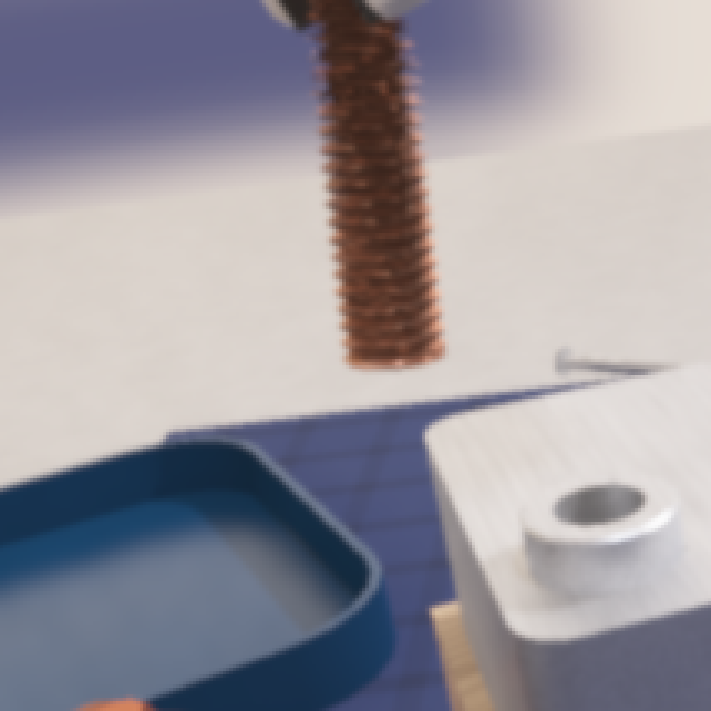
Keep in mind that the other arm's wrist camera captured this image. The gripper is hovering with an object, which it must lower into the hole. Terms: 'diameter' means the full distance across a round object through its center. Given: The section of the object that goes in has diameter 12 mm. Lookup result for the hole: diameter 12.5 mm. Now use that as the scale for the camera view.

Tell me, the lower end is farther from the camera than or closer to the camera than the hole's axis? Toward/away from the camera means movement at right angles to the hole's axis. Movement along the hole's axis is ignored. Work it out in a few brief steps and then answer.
Lower end at [395, 359], hole at [598, 504]
Gap along the axis ≈ 26.5 mm
Pushed straight in, it lands at [438, 563]
Its miss has a component of 30.0 px closer to the camera
Scale that way ≈ 3.37 px/mm
Offset = 30.0 / 3.37 = 8.9 mm
Final answer: closer
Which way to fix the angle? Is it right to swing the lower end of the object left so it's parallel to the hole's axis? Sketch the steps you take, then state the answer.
Lower end at [395, 359]
30 mm back along its center line: [366, 85]
If it were straight, that would be at [339, 89]
The difference has a component of 25.9 px right
At about 9.65 px/mm, that's 25.9 / 9.65 = 2.7 mm
Its top leans asin(2.7 / 30) = 5° that way, so its lower end points left
Final answer: no
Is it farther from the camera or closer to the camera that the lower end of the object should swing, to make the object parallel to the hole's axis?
farther
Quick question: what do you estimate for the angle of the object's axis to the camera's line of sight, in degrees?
77 degrees
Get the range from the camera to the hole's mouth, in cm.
18.2 cm
